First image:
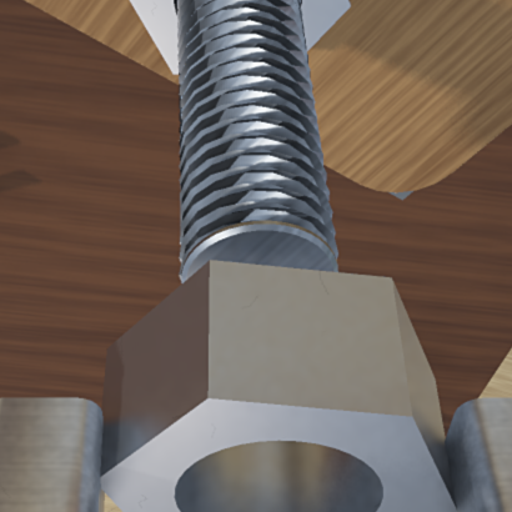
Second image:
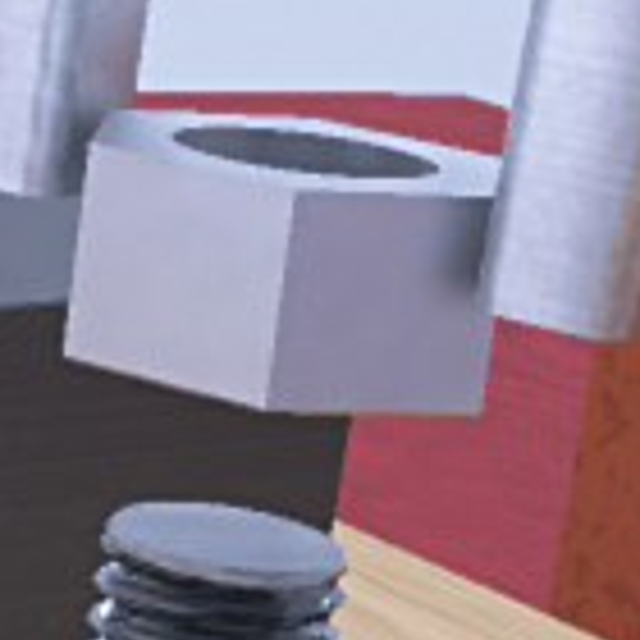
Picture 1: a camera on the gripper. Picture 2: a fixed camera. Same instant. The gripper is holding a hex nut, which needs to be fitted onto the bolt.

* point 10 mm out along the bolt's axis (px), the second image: (253, 383)
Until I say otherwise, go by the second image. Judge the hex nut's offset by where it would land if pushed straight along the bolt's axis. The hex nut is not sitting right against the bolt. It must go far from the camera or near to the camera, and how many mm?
Near to the camera, by 1.6 mm.
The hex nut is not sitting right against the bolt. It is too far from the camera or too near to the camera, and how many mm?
Too far from the camera, by 1.6 mm.
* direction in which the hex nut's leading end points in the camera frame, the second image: [-0.10, 0.97, 0.24]
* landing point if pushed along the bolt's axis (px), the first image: (264, 268)
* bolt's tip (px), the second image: (228, 535)
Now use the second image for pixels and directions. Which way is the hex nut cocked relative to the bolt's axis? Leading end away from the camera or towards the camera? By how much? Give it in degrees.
towards, 1°
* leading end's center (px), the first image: (272, 361)
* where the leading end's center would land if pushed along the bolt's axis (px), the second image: (247, 532)
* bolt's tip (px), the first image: (259, 281)
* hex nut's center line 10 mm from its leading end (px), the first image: (276, 458)
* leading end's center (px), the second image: (275, 364)
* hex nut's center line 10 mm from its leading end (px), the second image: (297, 208)
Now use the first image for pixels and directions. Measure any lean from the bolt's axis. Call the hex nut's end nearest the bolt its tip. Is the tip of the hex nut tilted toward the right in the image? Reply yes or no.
yes
